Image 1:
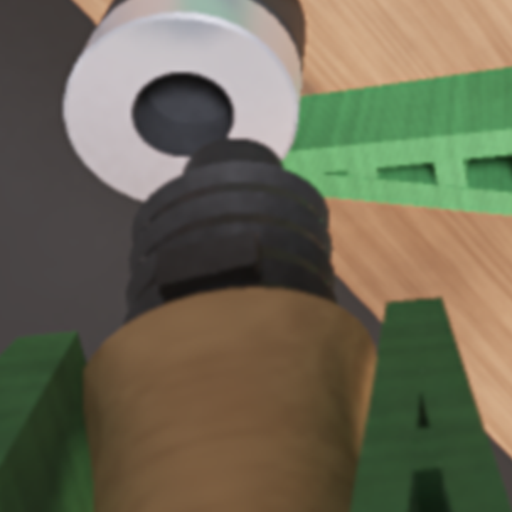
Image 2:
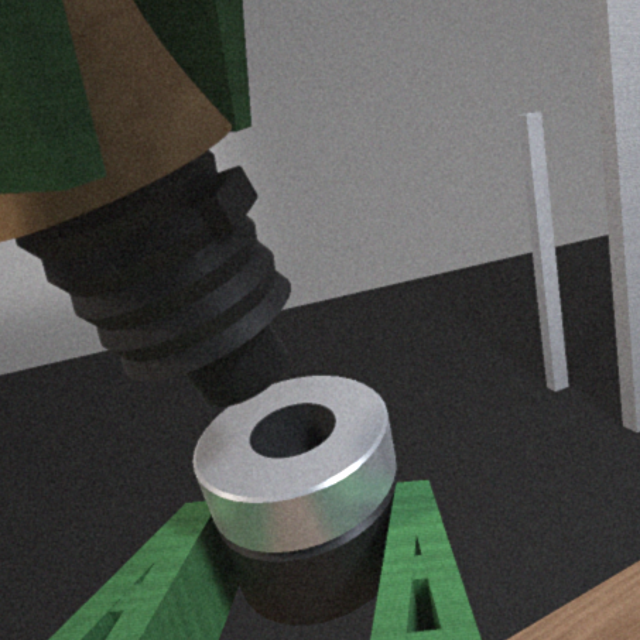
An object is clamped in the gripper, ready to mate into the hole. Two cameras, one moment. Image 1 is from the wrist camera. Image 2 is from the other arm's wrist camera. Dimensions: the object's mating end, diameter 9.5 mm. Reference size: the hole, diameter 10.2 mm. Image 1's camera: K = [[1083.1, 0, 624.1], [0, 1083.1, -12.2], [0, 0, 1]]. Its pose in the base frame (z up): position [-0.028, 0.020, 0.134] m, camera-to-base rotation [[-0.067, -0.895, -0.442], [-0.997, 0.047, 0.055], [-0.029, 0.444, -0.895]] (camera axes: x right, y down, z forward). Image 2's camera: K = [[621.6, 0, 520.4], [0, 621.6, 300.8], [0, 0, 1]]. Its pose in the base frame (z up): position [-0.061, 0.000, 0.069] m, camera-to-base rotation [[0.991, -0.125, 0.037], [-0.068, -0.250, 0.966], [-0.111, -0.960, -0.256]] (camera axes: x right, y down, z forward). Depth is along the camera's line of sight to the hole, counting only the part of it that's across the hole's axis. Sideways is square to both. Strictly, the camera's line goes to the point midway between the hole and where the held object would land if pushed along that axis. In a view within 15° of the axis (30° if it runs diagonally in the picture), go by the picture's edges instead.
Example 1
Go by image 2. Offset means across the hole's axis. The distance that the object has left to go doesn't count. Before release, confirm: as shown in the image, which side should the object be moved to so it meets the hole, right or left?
Right

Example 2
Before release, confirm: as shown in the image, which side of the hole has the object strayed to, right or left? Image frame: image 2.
Left

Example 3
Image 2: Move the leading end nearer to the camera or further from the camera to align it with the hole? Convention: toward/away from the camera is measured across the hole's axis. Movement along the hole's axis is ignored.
Further

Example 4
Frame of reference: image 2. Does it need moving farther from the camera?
Yes.

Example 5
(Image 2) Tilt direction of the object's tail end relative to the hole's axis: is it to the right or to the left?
Left
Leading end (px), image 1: (233, 171)
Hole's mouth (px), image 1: (183, 115)
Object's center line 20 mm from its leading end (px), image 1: (234, 341)
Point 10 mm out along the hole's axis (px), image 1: (168, 163)
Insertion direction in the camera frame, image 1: [-0.22, -0.37, 0.90]
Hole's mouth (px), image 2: (293, 429)
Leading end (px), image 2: (248, 376)
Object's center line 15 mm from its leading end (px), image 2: (166, 260)
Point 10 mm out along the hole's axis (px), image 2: (275, 364)
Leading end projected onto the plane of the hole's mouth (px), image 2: (276, 465)
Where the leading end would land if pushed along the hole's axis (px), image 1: (246, 109)
